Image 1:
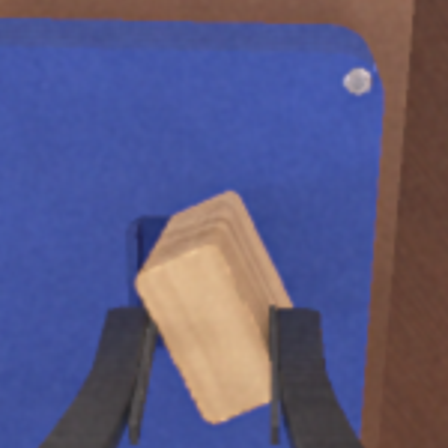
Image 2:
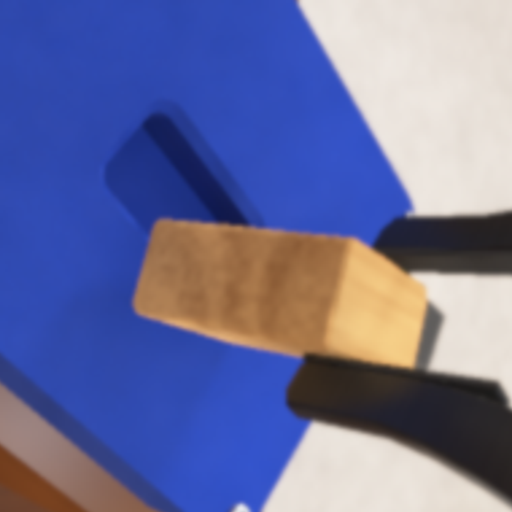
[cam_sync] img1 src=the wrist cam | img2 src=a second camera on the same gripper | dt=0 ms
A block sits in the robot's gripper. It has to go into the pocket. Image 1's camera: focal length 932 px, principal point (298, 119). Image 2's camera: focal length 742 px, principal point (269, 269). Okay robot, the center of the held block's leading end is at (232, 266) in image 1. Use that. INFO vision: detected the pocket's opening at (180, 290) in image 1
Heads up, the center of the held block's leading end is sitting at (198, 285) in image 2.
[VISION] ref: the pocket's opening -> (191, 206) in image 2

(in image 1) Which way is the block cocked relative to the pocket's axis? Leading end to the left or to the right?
right
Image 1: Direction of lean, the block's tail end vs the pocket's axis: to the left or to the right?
left
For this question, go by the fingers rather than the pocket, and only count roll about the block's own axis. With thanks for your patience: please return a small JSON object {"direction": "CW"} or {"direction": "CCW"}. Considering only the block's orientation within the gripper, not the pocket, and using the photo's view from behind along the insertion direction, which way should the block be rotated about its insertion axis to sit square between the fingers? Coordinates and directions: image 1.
{"direction": "CW"}
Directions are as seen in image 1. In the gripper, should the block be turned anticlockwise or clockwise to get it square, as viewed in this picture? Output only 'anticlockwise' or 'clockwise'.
clockwise
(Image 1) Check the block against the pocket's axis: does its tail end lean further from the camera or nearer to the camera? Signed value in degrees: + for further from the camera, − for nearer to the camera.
-11
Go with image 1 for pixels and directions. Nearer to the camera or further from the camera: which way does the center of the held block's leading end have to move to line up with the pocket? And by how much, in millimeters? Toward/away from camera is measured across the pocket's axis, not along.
further, 9.5 mm
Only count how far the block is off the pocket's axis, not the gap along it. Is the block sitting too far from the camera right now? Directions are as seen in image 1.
No
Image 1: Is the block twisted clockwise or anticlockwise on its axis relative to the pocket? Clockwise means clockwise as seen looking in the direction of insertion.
anticlockwise
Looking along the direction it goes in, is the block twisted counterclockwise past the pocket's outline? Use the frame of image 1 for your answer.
Yes.
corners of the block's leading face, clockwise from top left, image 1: (170, 219), (234, 190), (293, 312), (230, 339)
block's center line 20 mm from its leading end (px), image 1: (221, 302)
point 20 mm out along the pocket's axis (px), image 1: (171, 345)
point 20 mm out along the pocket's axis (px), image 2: (268, 202)
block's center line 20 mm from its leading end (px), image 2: (293, 300)
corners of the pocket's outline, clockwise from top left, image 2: (166, 102), (264, 233), (214, 304), (102, 174)
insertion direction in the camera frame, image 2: [-0.69, -0.03, 0.72]
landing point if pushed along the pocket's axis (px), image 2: (183, 284)
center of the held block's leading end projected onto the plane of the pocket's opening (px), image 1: (232, 256)
